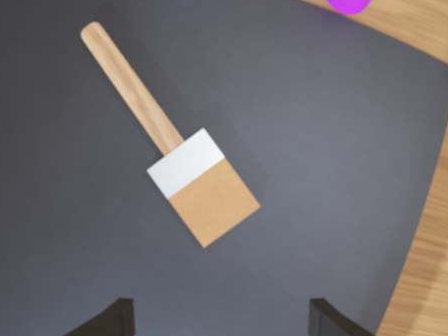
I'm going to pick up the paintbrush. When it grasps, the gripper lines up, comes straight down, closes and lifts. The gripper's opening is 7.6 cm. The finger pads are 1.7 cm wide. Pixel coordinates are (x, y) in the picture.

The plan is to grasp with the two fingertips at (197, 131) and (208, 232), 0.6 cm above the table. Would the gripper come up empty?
Yes.
